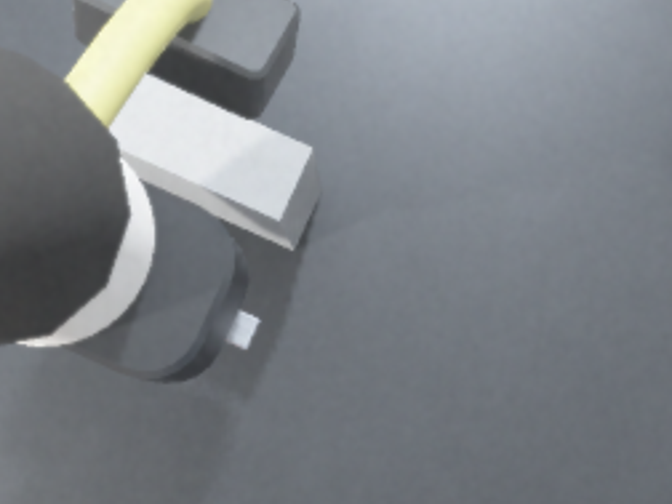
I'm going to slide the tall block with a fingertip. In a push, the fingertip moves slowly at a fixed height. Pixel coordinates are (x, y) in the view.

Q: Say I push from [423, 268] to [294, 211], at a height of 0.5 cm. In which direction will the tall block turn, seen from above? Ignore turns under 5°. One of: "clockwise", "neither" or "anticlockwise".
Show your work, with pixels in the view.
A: In the view, it goes mostly left.
The center of mass is at [209, 161]. Projected to the push's height, it's at [220, 178].
The push's line passes through the center of mass.
Pushing left, through the center of mass, slides it with almost no turn.
Answer: neither
